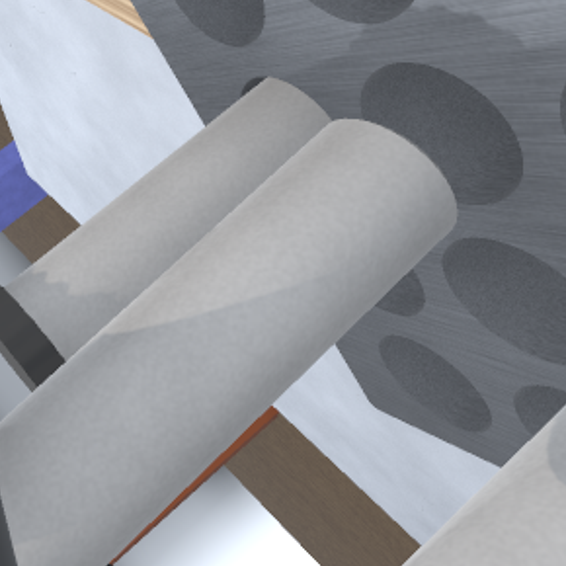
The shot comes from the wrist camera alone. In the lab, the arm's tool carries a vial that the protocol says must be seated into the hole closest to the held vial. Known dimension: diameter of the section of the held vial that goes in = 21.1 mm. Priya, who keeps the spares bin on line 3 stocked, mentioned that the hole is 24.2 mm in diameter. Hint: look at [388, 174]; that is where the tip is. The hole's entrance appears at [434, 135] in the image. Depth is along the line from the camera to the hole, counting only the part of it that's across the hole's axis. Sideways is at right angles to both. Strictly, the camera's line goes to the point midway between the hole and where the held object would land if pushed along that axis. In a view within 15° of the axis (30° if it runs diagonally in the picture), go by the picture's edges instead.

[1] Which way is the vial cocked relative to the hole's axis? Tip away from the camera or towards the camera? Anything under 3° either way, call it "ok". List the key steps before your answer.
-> If it were straight, the vial would be seen about 58° from end-on
It's seen about 59° from end-on
Its tail end leans 59 - 58 = 1° away from the camera, so its tip points towards the camera
Final answer: ok

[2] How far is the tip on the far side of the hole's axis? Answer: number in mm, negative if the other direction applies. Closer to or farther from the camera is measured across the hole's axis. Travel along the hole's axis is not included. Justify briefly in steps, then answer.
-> Tip at [388, 174], hole at [434, 135]
Gap along the axis ≈ 9.1 mm
Pushed straight in, it lands at [433, 135]
Its miss has a component of 0.6 px away from the camera
Scale that way ≈ 4.64 px/mm
Offset = 0.6 / 4.64 = 0.1 mm
Final answer: 0.1

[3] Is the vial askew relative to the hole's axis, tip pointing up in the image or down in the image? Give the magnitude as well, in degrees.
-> Up, 2°
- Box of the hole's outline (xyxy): [360, 62, 523, 205]
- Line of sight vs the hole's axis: 54°
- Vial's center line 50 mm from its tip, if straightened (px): [113, 410]
